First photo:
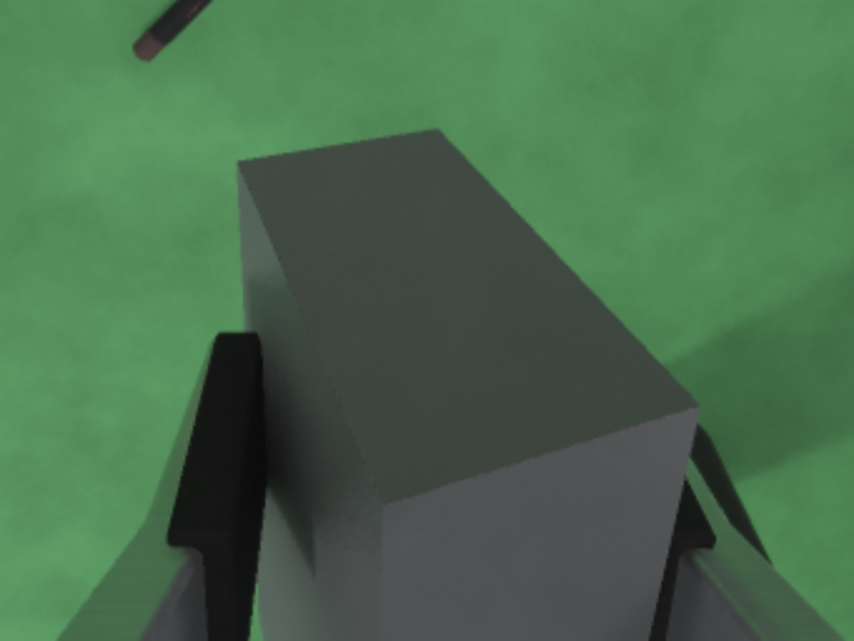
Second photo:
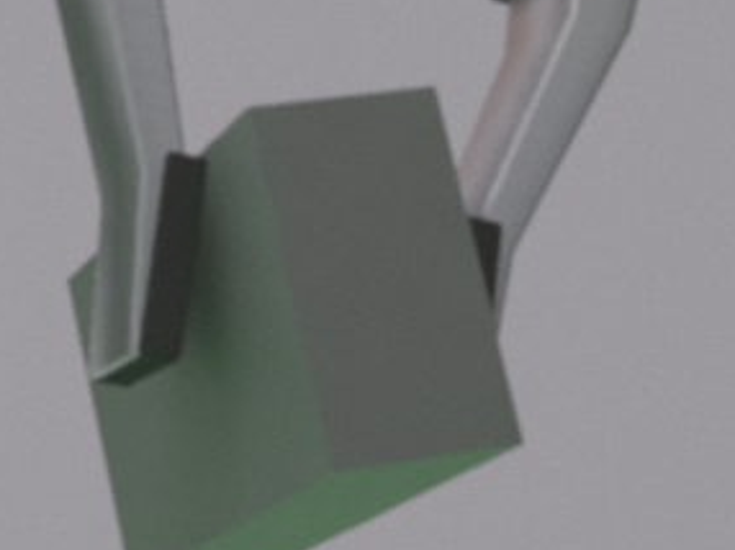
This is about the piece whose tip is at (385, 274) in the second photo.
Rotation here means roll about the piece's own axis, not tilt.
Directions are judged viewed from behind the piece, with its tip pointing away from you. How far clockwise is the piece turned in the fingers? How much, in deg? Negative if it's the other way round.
19
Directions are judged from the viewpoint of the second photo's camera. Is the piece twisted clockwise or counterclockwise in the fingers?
Counterclockwise
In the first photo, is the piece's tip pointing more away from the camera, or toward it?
Toward
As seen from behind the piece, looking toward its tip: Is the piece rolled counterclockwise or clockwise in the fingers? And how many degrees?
Clockwise, 19°
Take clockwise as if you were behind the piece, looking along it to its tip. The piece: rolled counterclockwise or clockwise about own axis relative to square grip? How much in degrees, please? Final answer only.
Clockwise, 19°
